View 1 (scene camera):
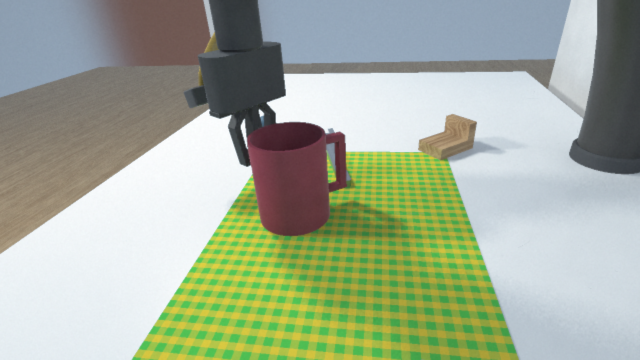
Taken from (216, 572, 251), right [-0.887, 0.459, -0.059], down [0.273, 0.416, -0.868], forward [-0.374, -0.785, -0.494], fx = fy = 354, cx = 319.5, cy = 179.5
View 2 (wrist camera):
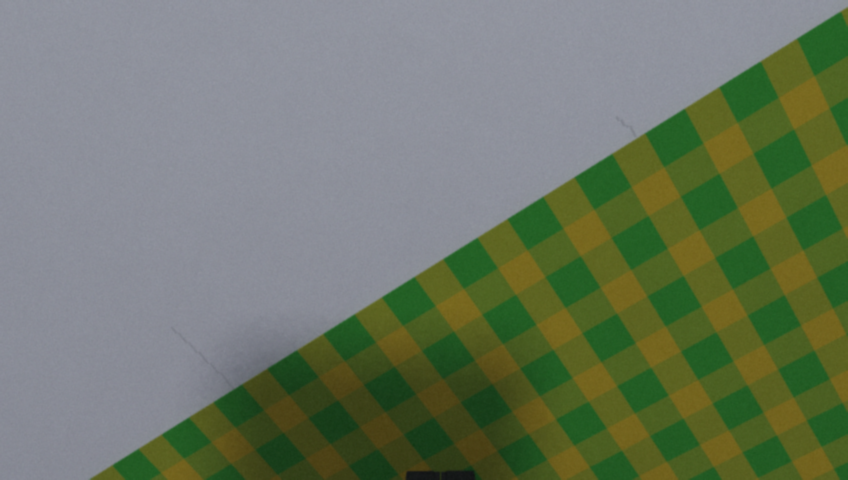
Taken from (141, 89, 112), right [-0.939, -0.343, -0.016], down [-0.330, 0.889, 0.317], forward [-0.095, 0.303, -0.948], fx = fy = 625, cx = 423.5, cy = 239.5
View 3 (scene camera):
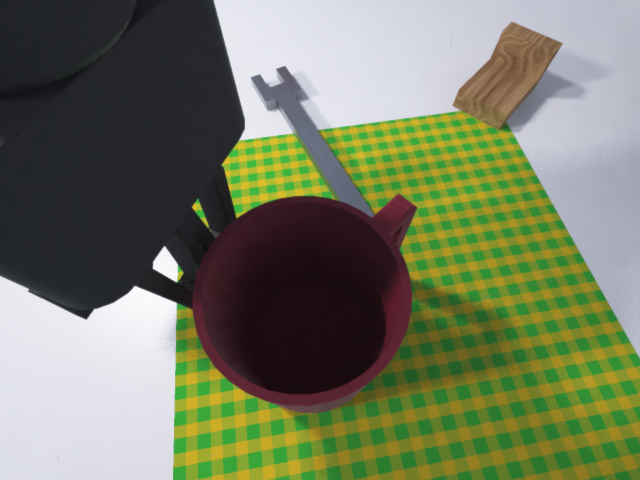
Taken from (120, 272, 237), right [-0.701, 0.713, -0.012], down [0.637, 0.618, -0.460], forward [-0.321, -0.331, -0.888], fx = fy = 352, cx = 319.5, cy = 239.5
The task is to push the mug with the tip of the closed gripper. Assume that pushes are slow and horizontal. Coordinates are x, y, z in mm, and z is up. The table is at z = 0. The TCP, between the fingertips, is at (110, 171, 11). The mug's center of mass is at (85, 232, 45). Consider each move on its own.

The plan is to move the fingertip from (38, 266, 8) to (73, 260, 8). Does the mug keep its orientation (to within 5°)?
No.

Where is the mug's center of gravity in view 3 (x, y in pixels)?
(316, 316)

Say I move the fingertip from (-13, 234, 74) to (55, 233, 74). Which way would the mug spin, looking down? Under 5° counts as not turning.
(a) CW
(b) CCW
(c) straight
c

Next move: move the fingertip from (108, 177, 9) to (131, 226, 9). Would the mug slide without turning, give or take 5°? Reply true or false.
false

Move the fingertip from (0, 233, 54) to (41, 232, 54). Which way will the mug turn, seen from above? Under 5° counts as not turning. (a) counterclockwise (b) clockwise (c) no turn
c

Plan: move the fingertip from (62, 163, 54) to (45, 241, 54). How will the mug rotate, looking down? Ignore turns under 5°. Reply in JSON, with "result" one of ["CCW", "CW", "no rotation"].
{"result": "CW"}
